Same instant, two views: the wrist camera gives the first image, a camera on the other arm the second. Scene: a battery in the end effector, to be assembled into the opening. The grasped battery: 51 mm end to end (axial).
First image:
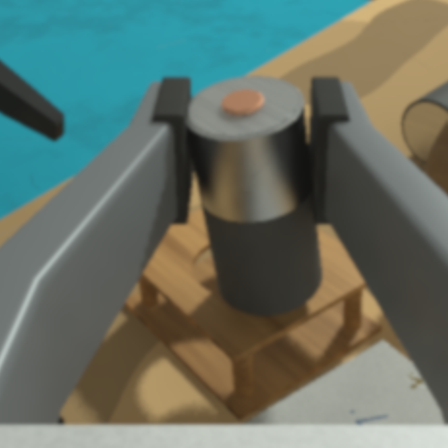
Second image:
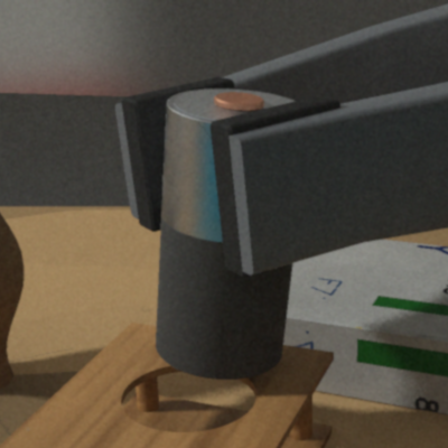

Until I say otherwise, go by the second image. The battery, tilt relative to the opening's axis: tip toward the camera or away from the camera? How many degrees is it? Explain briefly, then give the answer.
If it were straight, the battery would be seen about 63° from end-on
It's seen about 61° from end-on
Its back end leans 63 - 61 = 2° toward the camera, so its tip points away from the camera
Answer: away, 2°

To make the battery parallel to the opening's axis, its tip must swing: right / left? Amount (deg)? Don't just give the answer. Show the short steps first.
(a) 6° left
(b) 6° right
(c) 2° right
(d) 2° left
Tip at (218, 348)
50 mm back along its center line: (238, 105)
If it were straight, that would be at (209, 102)
The difference has a component of 29.2 px right
At about 5.55 px/mm, that's 29.2 / 5.55 = 5.3 mm
Its back end leans asin(5.3 / 50) = 6° that way, so its tip points left
Answer: b

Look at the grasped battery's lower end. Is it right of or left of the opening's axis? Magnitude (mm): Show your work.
Tip at (218, 348), opening at (188, 395)
Gap along the axis ≈ 4.0 mm
Pushed straight in, it lands at (219, 365)
Its miss has a component of 32.1 px right
Scale that way ≈ 4.99 px/mm
Offset = 32.1 / 4.99 = 6.4 mm
Answer: right, 6.4 mm

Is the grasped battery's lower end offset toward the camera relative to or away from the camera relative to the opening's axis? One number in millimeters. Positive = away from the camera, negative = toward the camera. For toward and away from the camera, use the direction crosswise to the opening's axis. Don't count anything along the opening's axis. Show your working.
The second image: tip at (218, 348), opening at (188, 395)
The first image: tip at (270, 278), opening at (242, 264)
Let g be the gap along the axis, d the offset away from the second image's camera, and s the offset to the right in the second image
s ≈ 6.4 mm
In the second image it looks 9.3 mm out along the axis: 0.86 g + 0.5 d - 0.01 s = 9.3
In the first image it looks 6.7 mm across the axis (right is positive): 0.85 d - 0.53 s = 6.7
Solving: g = 4.0 mm, d = 11.9 mm
Answer: 11.9
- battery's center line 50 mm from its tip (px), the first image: (242, 104)
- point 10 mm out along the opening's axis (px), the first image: (239, 232)
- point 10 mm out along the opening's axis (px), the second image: (186, 350)
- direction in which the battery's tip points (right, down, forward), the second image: [-0.06, 0.89, 0.46]
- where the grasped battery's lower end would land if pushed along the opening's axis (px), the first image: (270, 291)

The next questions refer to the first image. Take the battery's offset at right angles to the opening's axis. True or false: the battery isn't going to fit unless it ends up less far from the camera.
False
